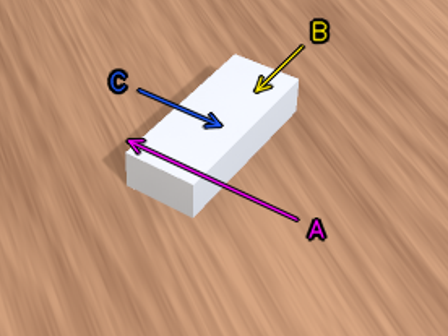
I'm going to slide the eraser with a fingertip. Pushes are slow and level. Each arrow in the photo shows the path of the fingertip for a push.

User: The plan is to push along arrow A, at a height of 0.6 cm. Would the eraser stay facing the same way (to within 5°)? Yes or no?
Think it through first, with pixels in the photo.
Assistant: The push goes from (297, 219) to (129, 141).
In the photo, it goes mostly left.
The center of mass is at (215, 130).
The push's line passes below the center of mass.
Pushing left, below the center of mass, turns it clockwise.
Answer: No
